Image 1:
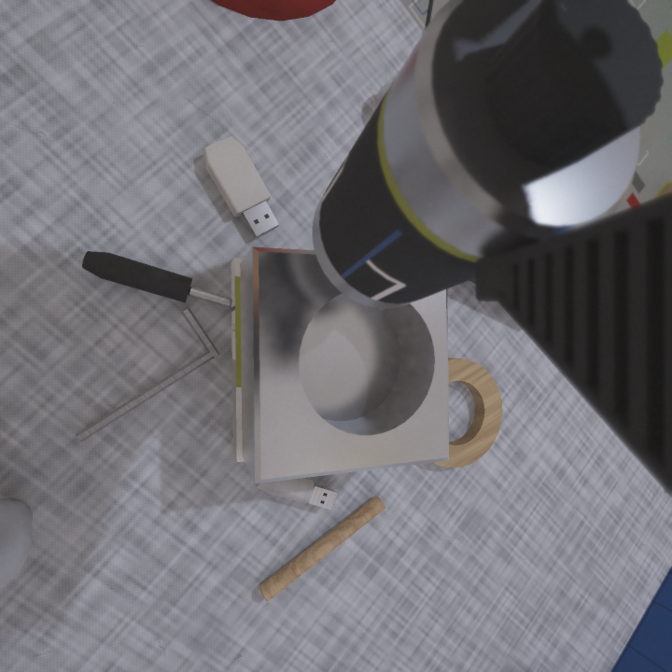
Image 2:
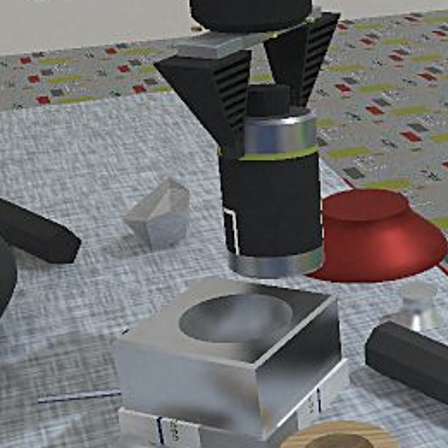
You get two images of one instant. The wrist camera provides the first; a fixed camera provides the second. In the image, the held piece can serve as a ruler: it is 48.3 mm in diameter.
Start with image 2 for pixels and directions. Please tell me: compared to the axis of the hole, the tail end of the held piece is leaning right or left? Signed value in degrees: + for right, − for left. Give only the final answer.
1
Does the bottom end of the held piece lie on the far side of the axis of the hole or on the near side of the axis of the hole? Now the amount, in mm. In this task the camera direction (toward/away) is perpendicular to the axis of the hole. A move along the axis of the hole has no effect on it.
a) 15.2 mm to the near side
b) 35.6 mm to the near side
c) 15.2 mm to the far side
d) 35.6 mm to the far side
d
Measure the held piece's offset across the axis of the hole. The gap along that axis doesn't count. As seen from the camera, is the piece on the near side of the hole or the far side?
far
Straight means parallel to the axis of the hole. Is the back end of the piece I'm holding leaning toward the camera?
No.
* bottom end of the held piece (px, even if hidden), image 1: (379, 240)
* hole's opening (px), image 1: (370, 361)
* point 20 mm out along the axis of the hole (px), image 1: (395, 365)
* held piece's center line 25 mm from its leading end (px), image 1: (411, 212)
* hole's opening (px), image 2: (235, 317)
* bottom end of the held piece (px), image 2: (277, 265)
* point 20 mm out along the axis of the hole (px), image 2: (231, 279)
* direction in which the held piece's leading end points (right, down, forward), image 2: [0.01, 0.93, 0.37]
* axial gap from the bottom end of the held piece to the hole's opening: 9.4 mm
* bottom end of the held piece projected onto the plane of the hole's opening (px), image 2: (278, 282)
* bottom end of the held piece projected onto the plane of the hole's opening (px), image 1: (368, 245)
